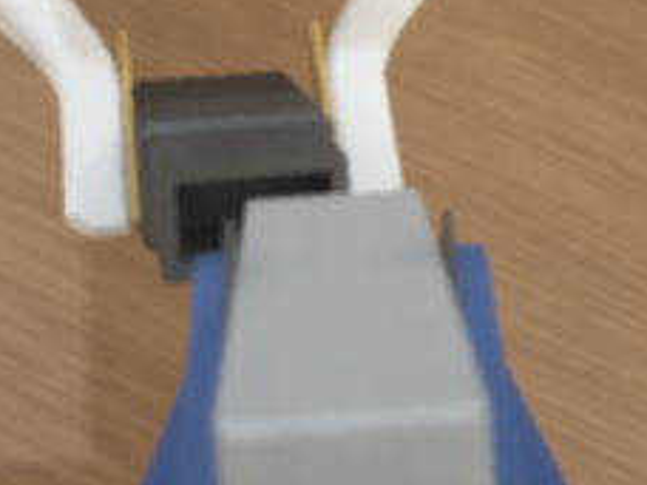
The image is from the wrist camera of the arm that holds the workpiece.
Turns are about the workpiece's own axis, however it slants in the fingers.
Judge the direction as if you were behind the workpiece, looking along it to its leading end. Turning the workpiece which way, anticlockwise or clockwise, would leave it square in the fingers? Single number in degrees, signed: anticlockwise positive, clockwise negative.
-2
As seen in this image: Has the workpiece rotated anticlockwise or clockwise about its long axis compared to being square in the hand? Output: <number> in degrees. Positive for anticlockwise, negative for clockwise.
+2
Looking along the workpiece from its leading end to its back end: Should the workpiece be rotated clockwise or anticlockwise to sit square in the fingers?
anticlockwise
